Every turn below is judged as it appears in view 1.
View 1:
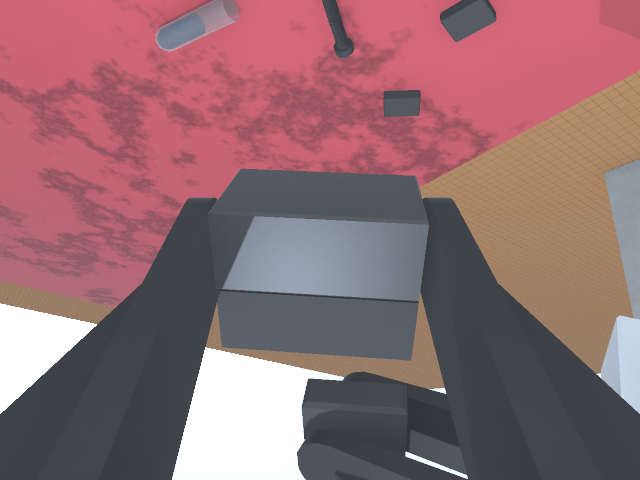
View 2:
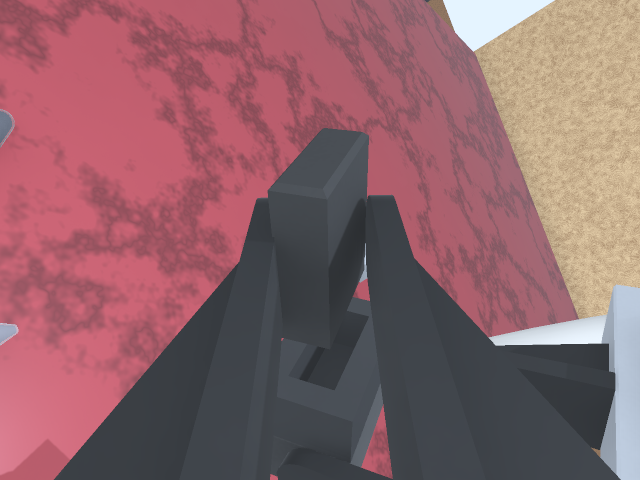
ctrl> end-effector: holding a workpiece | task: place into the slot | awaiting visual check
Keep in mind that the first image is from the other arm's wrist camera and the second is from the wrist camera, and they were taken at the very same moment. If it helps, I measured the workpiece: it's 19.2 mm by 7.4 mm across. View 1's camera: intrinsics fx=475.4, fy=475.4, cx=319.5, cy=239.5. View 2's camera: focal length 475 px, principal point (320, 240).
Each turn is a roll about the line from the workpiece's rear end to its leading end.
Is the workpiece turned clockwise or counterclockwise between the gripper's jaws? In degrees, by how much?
counterclockwise, 19.2°
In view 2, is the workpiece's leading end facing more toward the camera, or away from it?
away
